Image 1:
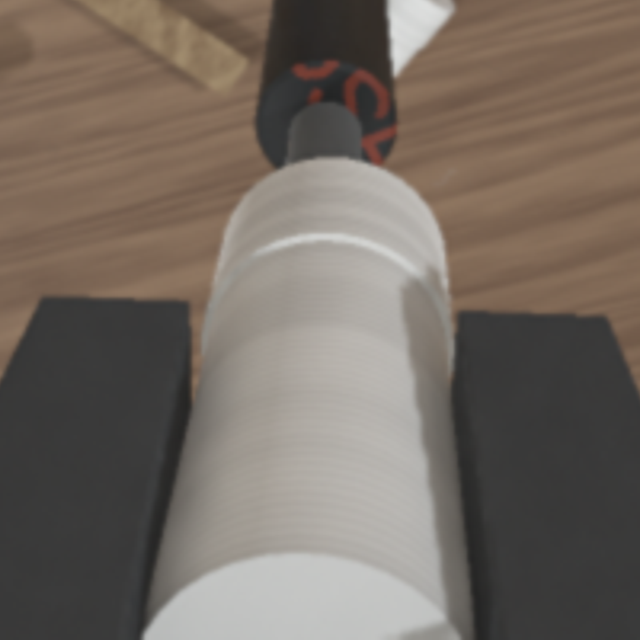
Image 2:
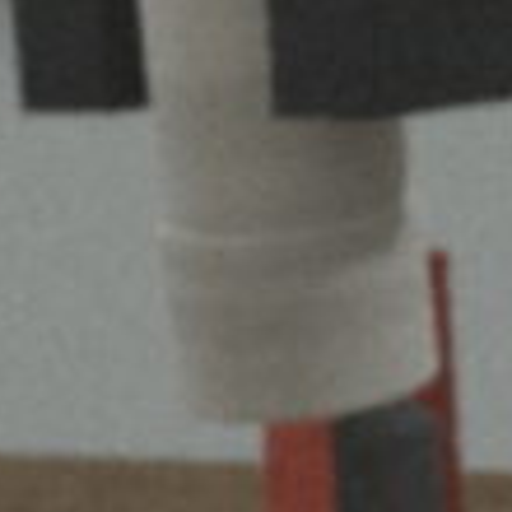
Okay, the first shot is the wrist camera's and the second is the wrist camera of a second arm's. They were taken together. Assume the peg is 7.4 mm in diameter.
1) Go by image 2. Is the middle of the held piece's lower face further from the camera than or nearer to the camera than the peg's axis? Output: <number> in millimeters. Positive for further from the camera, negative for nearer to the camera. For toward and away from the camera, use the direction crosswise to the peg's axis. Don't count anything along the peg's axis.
-3.2

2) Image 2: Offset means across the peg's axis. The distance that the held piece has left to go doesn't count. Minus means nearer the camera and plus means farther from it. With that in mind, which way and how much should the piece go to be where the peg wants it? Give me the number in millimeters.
+3.2 mm

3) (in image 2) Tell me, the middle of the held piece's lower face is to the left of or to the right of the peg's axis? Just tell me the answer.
left

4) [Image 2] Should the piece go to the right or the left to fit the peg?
It should go to the right.

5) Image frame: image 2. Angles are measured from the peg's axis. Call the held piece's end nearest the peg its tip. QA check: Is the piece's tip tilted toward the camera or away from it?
The tip is tilted 4.5° away from the camera.

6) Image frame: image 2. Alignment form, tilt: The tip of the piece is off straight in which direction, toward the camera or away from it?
The tip is off straight by 4.5° away from the camera.
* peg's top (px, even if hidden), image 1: [319, 303]
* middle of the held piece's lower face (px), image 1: [333, 259]
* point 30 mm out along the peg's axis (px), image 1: [307, 635]
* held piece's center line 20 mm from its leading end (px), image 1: [322, 428]
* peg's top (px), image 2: [382, 405]
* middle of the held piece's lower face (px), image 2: [307, 385]
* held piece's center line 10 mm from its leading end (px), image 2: [291, 235]
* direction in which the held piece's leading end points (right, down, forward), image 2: [0.10, 0.99, 0.04]
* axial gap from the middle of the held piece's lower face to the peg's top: 2.3 mm
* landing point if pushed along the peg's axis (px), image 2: [309, 420]
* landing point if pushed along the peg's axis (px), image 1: [333, 242]
